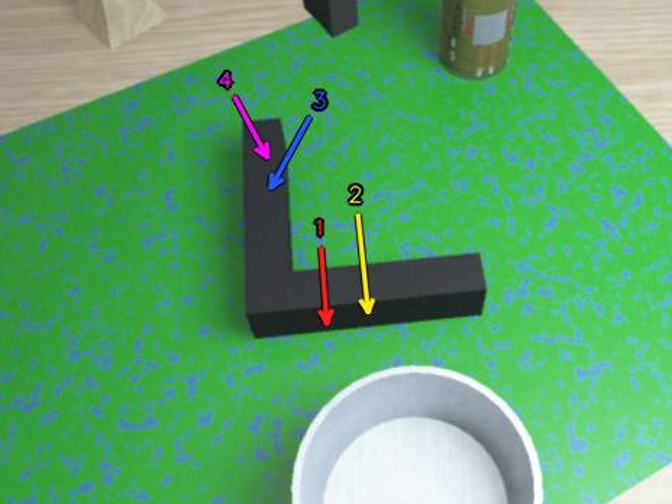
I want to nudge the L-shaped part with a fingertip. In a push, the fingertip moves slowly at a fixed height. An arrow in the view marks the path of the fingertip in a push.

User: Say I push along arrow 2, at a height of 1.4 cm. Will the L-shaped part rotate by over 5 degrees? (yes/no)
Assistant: yes
